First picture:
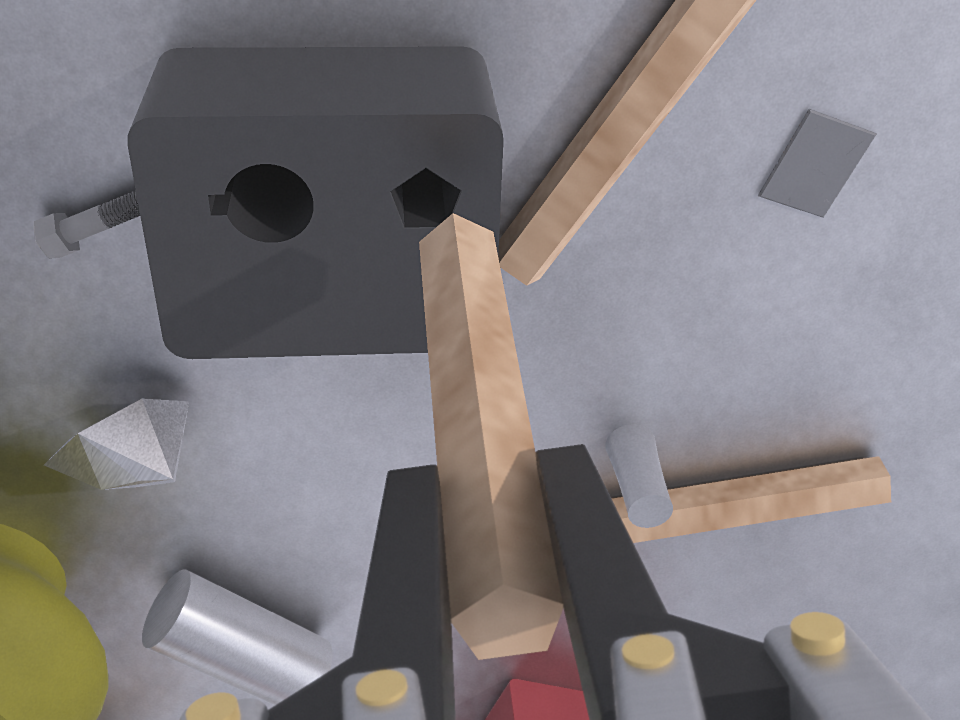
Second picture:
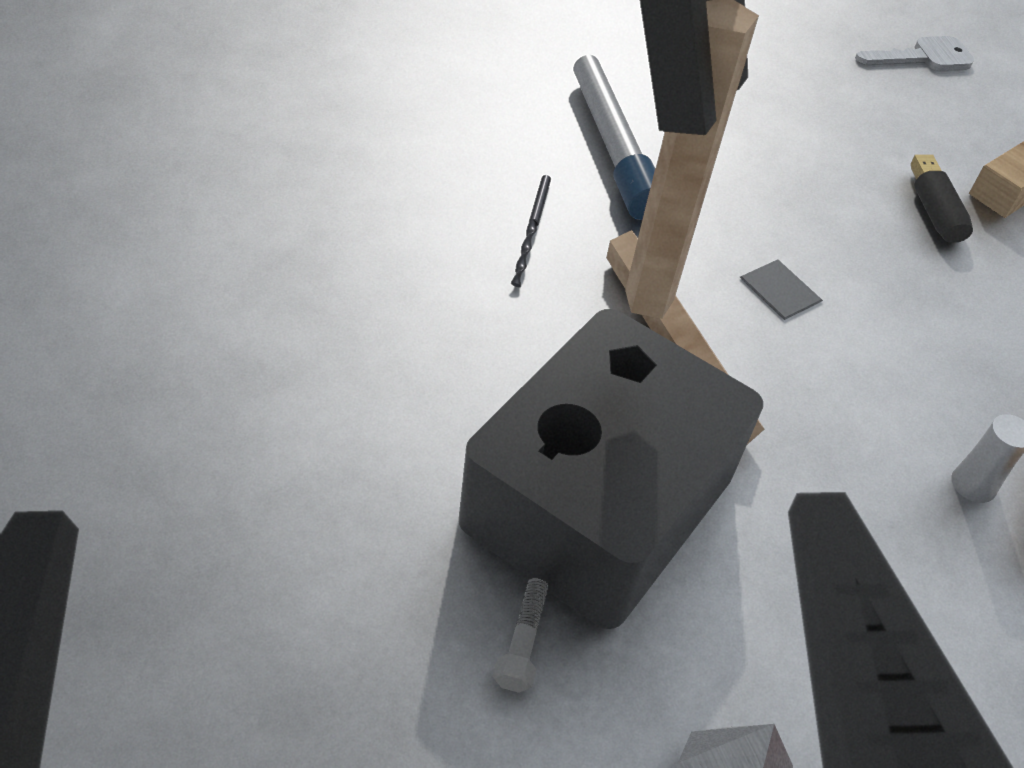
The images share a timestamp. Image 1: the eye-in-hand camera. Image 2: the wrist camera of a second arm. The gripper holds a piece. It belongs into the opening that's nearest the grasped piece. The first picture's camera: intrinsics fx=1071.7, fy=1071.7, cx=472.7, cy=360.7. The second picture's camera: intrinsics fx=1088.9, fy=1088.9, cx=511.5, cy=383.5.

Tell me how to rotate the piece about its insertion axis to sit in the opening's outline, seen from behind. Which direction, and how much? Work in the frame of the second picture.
Clockwise, 7.6 degrees

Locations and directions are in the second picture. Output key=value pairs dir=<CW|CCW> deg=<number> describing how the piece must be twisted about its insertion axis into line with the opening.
dir=CW deg=7.6

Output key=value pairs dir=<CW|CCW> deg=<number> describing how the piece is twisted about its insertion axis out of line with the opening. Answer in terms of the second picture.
dir=CCW deg=7.6

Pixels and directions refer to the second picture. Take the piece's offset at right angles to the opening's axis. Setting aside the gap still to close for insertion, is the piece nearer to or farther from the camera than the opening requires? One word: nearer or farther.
farther
